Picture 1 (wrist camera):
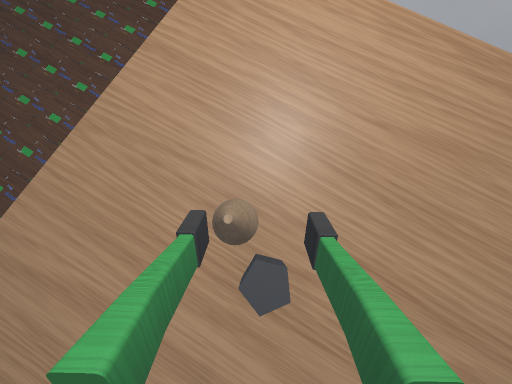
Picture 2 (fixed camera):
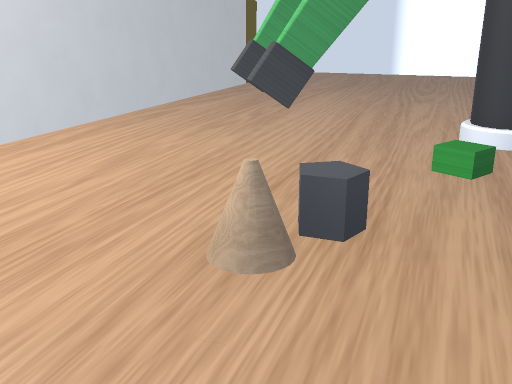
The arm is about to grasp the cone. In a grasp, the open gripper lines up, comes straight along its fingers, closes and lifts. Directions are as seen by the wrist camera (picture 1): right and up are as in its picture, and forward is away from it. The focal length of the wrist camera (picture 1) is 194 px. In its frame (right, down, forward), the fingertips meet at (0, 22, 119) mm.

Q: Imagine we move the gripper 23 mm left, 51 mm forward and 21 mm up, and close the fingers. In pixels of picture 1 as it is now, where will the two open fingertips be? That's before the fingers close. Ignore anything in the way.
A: (196, 192) and (264, 193)

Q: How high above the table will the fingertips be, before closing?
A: 42 mm

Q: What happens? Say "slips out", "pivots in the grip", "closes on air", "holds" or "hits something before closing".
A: slips out

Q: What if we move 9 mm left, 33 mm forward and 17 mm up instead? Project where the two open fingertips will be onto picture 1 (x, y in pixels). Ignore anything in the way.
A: (206, 198) and (283, 199)

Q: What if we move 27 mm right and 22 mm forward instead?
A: (252, 221) and (334, 222)

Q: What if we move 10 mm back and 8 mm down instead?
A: (203, 244) and (310, 246)

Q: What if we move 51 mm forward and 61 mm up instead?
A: (222, 146) and (290, 147)
